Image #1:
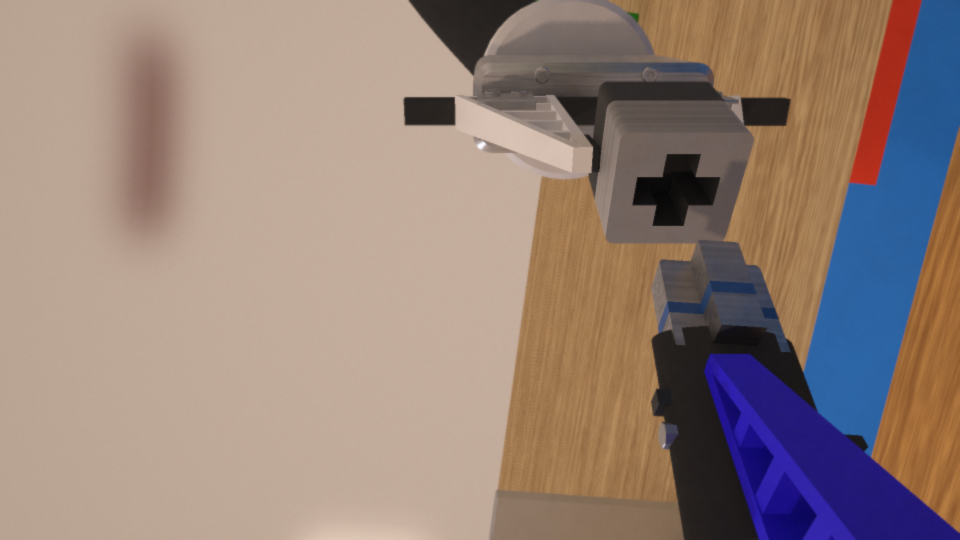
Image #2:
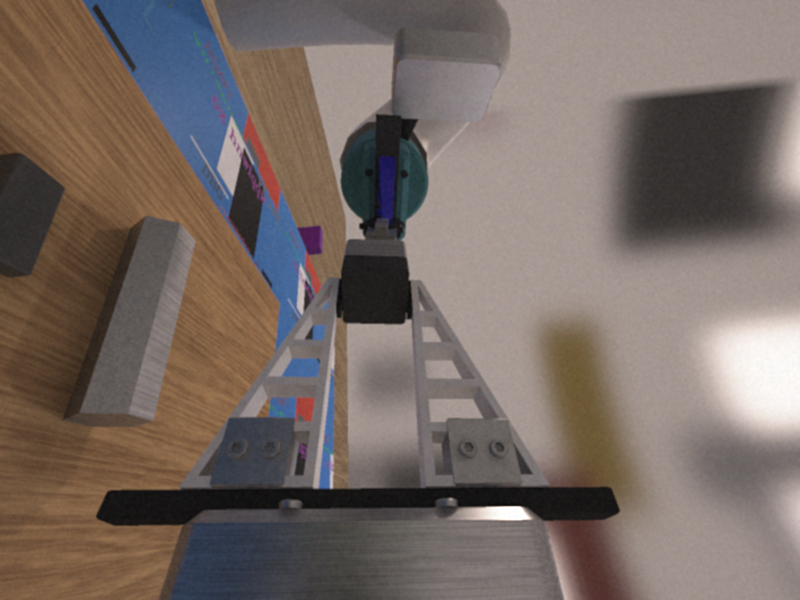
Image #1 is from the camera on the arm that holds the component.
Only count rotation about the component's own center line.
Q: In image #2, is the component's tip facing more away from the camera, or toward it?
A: Toward
